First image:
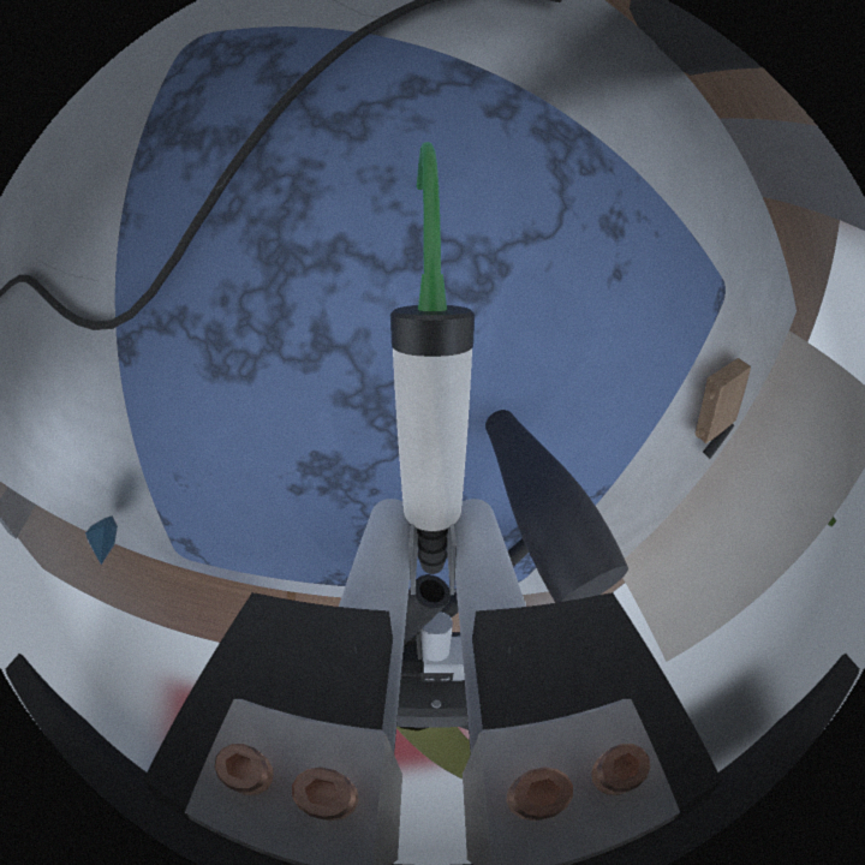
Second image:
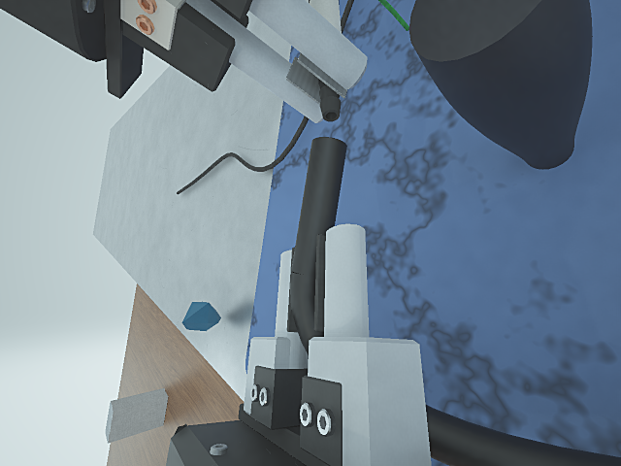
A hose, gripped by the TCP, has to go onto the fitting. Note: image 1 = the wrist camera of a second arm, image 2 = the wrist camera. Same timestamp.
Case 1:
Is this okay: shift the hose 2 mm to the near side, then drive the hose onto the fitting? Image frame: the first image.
No. That move goes the wrong way. Swing the hose's back end 21° right, pivoting on its leading end. Shift the hose 2 mm to the far side. Then slide it straight on.
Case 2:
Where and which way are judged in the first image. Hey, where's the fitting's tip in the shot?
(432, 565)
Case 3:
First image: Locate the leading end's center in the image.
(432, 590)
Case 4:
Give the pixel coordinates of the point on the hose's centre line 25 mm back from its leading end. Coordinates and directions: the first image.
(409, 617)
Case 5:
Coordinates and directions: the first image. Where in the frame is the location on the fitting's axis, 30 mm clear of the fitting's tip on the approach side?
(432, 608)
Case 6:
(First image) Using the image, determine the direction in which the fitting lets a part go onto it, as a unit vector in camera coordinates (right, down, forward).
[0.00, -0.85, -0.52]
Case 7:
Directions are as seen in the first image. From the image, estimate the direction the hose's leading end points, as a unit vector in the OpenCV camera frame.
[0.36, -0.79, -0.49]
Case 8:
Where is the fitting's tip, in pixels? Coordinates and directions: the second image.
(331, 115)
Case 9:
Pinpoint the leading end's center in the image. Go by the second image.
(329, 143)
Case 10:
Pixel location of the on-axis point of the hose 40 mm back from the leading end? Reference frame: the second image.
(312, 249)
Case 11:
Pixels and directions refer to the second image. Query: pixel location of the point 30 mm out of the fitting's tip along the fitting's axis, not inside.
(335, 184)
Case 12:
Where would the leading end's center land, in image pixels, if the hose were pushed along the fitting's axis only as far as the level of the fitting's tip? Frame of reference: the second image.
(327, 114)
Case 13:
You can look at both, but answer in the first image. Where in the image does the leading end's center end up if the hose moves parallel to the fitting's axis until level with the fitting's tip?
(432, 569)
